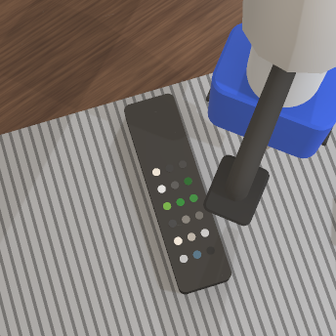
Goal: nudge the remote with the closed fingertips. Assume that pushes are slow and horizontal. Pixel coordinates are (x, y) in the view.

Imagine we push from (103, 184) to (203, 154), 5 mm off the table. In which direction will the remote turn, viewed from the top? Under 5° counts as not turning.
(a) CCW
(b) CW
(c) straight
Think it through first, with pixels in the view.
In the view, it goes mostly right.
The center of mass is at (176, 192).
The push's line passes above the center of mass.
Pushing right, above the center of mass, turns it clockwise.
Answer: b
